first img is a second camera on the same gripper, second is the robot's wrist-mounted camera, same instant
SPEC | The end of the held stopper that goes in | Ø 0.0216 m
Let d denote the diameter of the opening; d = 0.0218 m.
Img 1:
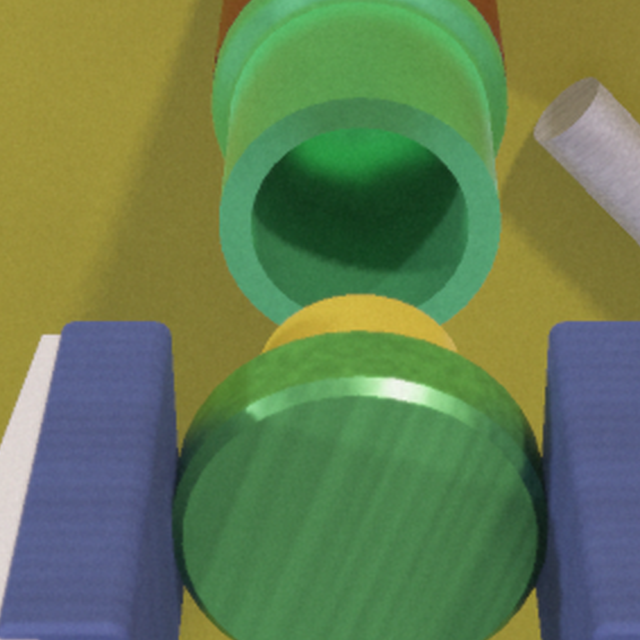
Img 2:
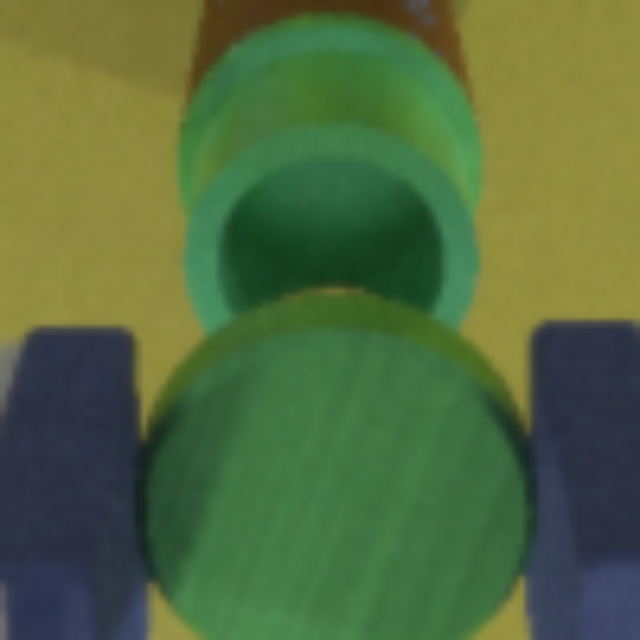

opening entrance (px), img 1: [359, 227]
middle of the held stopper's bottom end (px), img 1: [360, 385]
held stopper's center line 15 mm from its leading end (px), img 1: [360, 484]
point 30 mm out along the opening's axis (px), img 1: [360, 390]
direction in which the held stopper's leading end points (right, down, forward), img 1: [0.00, -0.58, 0.81]
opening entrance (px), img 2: [331, 263]
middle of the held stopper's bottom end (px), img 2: [333, 391]
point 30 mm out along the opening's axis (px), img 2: [333, 394]
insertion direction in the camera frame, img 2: [-0.05, -0.21, 0.98]
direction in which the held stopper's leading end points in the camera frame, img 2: [-0.05, -0.21, 0.98]
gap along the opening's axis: 29.3 mm
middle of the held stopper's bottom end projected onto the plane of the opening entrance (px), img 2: [331, 264]
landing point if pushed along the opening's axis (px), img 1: [359, 226]
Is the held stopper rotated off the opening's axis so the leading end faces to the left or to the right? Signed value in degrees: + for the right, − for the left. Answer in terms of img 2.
0
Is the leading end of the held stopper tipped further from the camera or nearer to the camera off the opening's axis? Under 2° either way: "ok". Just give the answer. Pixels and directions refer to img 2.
ok
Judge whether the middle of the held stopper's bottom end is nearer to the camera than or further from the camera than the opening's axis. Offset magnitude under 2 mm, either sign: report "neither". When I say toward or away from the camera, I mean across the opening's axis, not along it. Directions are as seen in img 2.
neither
